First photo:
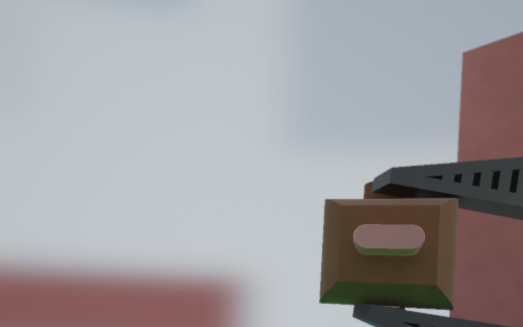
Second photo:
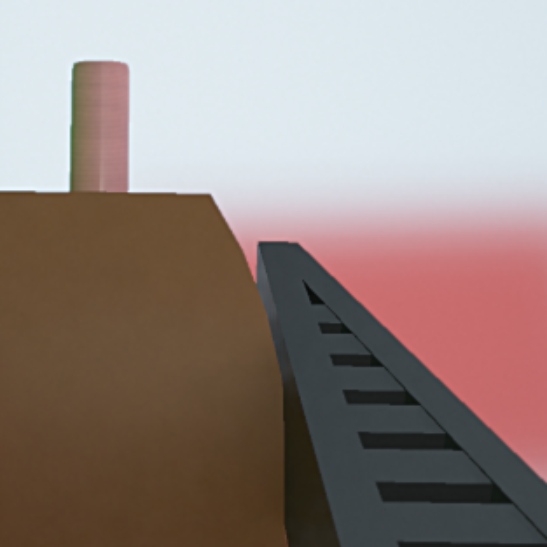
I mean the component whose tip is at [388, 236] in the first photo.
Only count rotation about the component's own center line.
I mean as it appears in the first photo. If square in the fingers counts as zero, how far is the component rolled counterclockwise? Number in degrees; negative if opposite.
5.8
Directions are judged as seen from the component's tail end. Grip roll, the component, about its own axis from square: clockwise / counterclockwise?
Clockwise
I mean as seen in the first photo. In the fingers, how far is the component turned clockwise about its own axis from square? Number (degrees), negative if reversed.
-5.8
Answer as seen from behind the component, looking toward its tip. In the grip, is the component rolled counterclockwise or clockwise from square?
Clockwise
